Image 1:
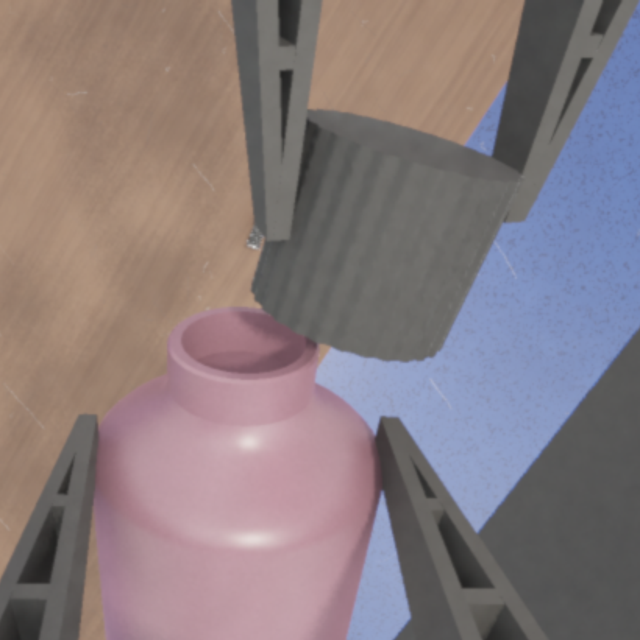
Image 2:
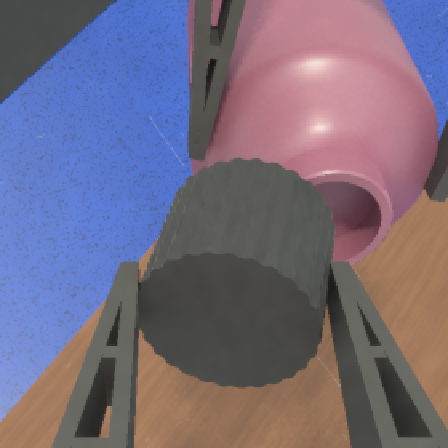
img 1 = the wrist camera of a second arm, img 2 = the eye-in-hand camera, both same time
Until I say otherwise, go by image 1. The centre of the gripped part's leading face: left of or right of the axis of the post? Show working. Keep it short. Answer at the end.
Leading end at [345, 312], post at [243, 340]
Gap along the axis ≈ 5.5 mm
Pushed straight on, it lands at [341, 339]
Its miss has a component of 97.4 px right
Scale that way ≈ 5.44 px/mm
Offset = 97.4 / 5.44 = 17.9 mm
Answer: Right

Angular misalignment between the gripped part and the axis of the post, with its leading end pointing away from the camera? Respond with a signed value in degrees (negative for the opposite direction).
-6

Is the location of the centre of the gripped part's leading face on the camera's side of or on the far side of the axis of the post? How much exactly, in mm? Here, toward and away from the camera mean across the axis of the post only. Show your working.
Image 1: leading end at [345, 312], post at [243, 340]
Image 2: leading end at [250, 229], post at [328, 225]
Let g be the gap along the axis, d the offset away from image 1's camera, and s the offset to the right in image 1
s ≈ 17.9 mm
In image 1 it looks 5.9 mm out along the axis: 0.87 g + 0.49 d - 0.04 s = 5.9
In image 2 it looks -16.1 mm across the axis (right is positive): -0.63 d - 0.77 s = -16.1
Solving: g = 5.5 mm, d = 3.7 mm
Answer: Far side, 3.7 mm
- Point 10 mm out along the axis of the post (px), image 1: [246, 290]
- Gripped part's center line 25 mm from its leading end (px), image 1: [400, 171]
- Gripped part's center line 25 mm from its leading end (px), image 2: [229, 309]
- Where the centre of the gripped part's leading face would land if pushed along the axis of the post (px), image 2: [249, 214]
